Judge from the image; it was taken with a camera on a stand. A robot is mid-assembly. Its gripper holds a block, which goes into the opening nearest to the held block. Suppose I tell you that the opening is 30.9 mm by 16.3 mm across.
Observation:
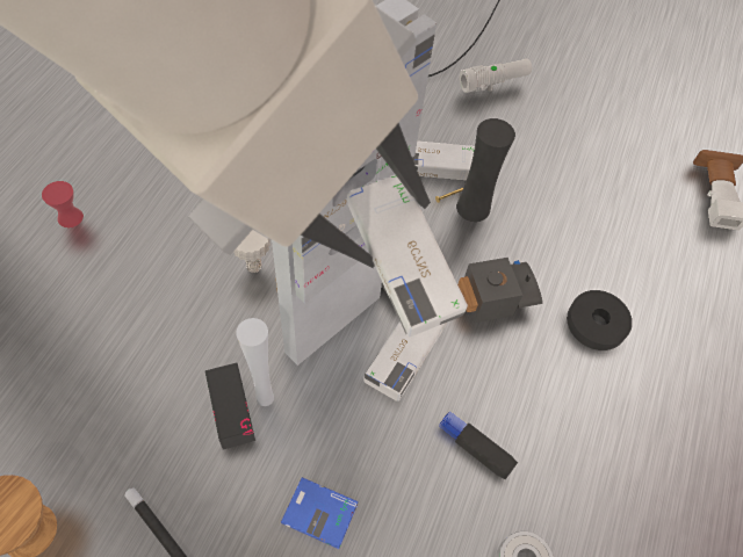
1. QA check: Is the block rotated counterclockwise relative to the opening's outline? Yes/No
Yes
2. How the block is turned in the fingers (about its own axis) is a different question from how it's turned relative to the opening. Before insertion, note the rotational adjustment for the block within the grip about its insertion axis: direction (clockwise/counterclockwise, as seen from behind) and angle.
Counterclockwise, 19.5°
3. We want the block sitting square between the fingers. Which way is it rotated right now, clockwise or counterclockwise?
Right now it's rotated clockwise, by 19.5°.
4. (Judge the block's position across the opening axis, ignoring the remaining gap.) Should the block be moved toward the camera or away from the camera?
away from the camera
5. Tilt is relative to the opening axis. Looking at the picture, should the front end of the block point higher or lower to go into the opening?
lower
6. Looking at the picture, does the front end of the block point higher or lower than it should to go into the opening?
higher
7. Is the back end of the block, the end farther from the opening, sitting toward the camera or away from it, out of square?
Toward the camera
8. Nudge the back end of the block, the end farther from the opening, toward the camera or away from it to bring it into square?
Away from it
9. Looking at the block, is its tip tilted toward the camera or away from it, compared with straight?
away
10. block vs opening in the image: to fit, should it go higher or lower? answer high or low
low
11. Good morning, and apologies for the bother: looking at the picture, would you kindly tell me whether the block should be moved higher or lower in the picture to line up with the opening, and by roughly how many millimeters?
Lower, by 4 mm
